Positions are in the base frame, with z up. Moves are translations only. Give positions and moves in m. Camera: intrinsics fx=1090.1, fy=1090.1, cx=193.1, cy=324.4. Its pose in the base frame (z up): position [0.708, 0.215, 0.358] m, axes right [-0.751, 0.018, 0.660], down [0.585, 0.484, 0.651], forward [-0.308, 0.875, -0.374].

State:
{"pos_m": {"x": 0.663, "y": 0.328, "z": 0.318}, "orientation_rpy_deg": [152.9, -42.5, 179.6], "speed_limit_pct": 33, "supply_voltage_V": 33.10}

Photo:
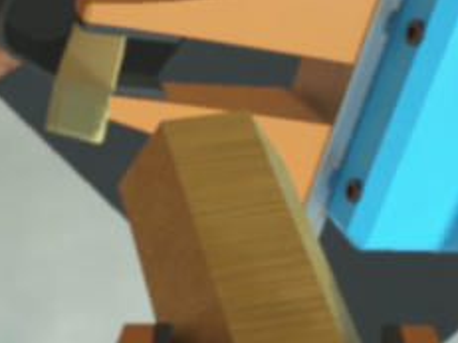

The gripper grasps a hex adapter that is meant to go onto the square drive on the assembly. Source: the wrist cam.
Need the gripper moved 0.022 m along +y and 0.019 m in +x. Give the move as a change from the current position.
{"x": 0.019, "y": 0.022, "z": 0.000}
